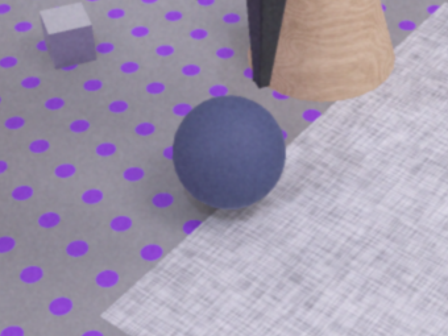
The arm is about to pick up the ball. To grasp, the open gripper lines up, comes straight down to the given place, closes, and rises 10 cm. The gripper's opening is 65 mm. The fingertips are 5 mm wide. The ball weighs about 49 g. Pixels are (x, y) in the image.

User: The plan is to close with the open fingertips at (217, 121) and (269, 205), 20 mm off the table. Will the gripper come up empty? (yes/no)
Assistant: no
